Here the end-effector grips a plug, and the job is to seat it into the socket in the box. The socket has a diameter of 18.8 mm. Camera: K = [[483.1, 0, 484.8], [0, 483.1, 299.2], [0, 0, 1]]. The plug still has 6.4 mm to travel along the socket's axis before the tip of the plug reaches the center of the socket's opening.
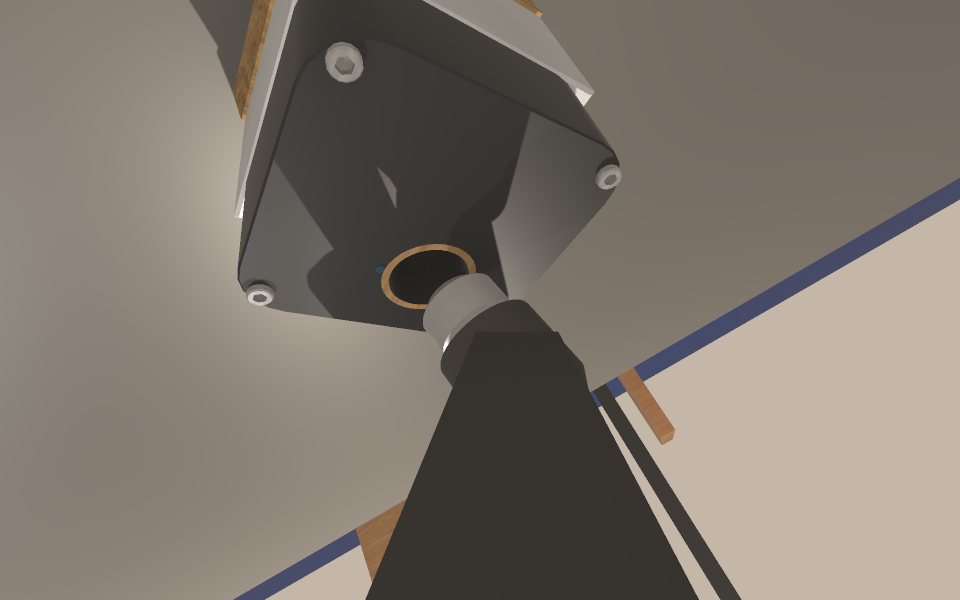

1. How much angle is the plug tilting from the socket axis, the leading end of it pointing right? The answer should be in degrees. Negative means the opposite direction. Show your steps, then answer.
Leading end at [452, 297]
10 mm back along its center line: [476, 327]
If it were straight, that would be at [461, 332]
The difference has a component of 16.4 px right
At about 4.65 px/mm, that's 16.4 / 4.65 = 3.5 mm
Its tail end leans asin(3.5 / 10) = 20° that way, so its leading end points left
So: -20

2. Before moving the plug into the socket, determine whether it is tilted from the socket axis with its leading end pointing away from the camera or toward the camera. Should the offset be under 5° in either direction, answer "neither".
neither

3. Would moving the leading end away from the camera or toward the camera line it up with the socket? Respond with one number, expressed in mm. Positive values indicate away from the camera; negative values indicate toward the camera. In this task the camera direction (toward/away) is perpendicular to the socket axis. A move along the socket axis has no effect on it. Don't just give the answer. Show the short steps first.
Leading end at [452, 297], socket at [429, 278]
Gap along the axis ≈ 6.4 mm
Pushed straight in, it lands at [447, 276]
Its miss has a component of 1.7 px away from the camera
Scale that way ≈ 2.82 px/mm
Offset = 1.7 / 2.82 = 0.6 mm
So: -0.6
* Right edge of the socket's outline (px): [468, 269]
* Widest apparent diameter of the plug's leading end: 57 px
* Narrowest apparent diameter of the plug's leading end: 30 px
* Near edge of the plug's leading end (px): [449, 279]
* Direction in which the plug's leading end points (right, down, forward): [-0.57, -0.66, 0.49]
